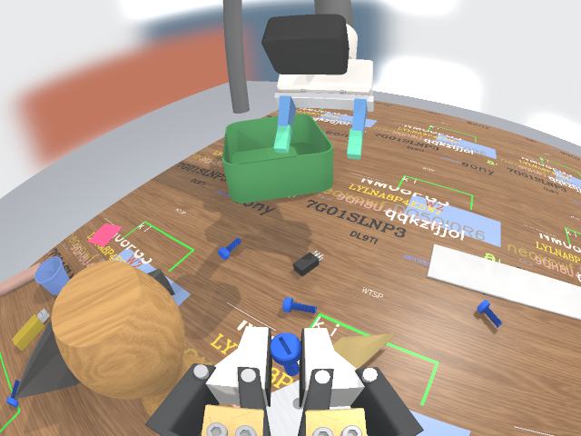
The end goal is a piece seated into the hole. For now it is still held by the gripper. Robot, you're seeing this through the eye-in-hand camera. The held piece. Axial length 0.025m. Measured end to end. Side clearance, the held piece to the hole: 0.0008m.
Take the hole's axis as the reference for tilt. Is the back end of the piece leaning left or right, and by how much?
Left, 2.8°
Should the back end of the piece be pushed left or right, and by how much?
Right, 2.8°
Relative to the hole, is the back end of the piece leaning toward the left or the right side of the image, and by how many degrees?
Toward the left side, 2.8 degrees
